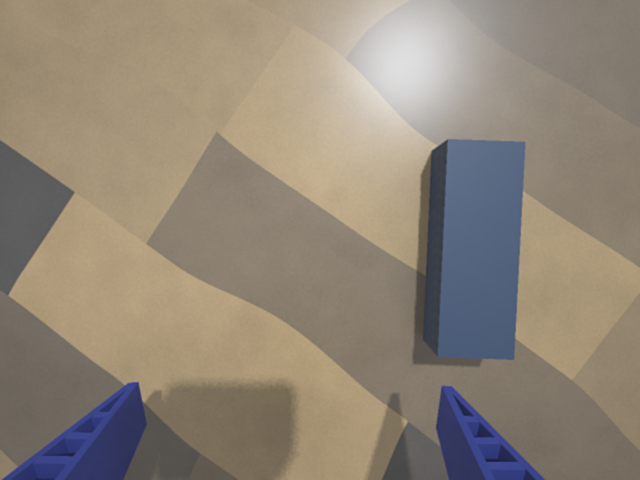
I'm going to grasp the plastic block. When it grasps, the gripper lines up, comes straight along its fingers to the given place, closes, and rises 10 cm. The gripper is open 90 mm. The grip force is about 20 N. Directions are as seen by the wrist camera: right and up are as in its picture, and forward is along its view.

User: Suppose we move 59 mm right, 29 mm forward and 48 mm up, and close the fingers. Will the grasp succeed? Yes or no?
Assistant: Yes

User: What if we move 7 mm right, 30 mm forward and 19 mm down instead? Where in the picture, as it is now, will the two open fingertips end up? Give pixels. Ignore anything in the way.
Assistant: [194, 422] and [433, 425]

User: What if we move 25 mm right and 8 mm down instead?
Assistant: [224, 430] and [520, 433]
